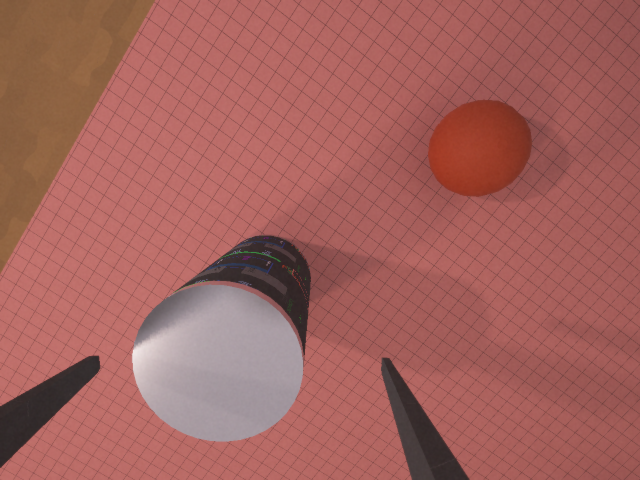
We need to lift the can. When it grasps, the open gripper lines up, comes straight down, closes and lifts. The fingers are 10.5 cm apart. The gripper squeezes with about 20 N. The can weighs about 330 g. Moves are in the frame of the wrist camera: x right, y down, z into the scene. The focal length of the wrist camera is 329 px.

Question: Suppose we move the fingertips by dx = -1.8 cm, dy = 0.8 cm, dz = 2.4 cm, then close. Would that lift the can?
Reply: Yes.

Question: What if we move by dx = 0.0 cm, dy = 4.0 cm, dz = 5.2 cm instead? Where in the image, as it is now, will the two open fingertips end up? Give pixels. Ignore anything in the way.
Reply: (165, 400) and (363, 401)

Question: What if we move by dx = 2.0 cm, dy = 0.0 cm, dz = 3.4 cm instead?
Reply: (189, 335) and (409, 336)
